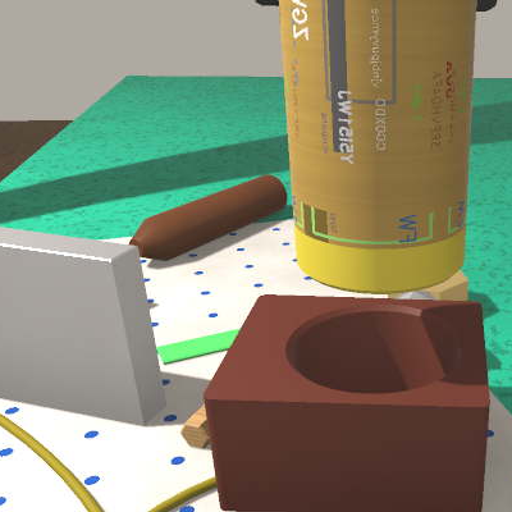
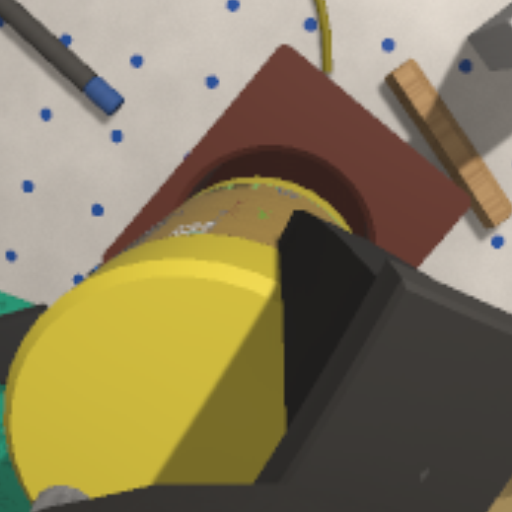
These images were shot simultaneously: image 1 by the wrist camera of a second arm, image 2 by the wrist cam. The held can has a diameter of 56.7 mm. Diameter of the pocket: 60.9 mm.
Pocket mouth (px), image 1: (377, 344)
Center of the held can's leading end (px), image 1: (381, 261)
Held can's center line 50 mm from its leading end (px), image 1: (380, 112)
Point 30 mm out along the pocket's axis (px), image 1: (376, 268)
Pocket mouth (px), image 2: (270, 250)
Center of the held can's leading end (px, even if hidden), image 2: (257, 280)
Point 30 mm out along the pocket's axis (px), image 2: (260, 272)
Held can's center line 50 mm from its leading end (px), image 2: (233, 337)
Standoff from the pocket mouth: 32.2 mm
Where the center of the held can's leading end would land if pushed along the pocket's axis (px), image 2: (267, 255)
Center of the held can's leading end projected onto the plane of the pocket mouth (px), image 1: (382, 343)

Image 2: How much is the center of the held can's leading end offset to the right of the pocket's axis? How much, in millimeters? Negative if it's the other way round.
-0.7

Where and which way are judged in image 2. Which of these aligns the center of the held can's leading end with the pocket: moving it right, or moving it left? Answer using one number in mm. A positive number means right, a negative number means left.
0.7

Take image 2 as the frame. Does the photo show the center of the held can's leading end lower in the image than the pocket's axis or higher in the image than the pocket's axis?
Lower

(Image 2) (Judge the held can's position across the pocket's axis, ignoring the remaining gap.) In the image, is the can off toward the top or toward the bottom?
Bottom

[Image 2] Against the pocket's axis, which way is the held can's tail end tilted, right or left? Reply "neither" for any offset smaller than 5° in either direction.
neither

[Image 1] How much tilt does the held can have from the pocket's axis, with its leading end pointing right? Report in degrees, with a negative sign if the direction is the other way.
0
